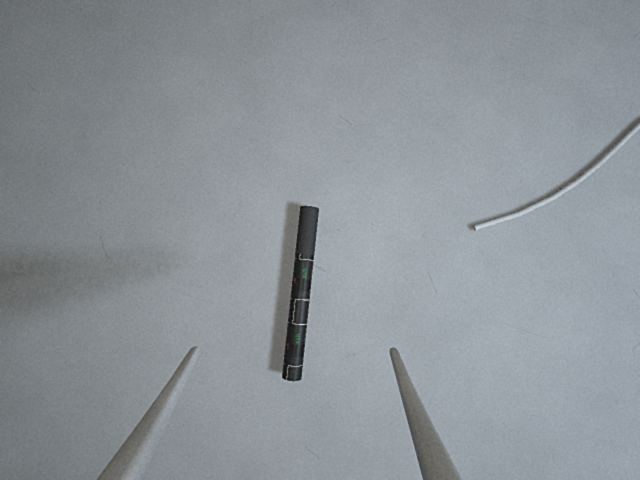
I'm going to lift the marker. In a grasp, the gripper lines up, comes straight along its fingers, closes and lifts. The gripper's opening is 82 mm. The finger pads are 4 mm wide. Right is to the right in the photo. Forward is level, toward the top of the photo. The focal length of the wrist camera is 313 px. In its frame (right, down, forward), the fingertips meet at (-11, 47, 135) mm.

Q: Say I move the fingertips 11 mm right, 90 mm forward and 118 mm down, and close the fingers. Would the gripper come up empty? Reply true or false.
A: true
